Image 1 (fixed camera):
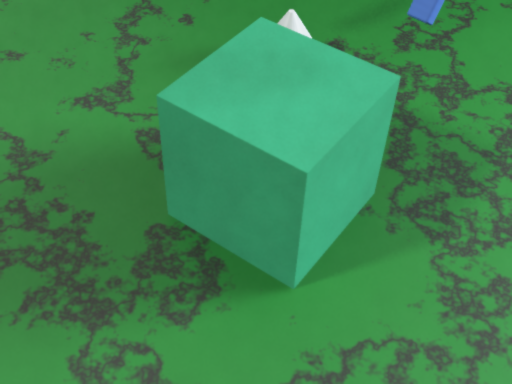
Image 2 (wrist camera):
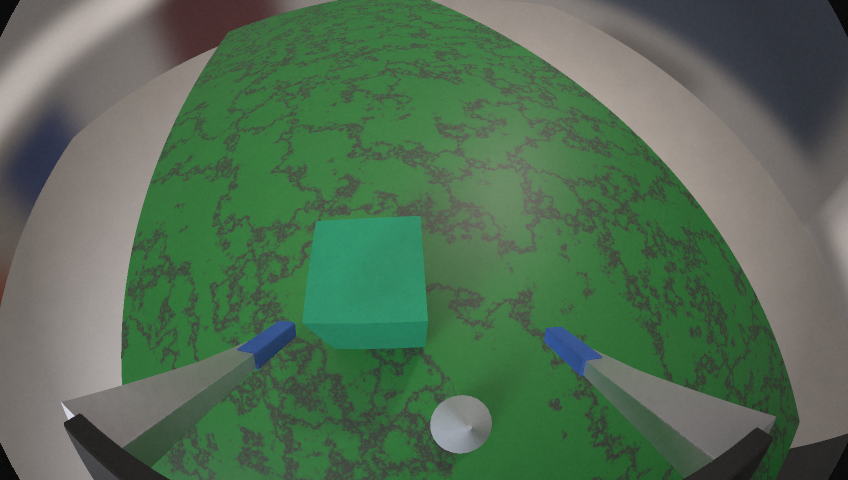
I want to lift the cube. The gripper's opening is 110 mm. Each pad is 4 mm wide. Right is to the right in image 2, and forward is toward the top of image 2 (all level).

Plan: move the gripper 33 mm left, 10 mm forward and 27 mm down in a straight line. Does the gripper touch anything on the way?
No.
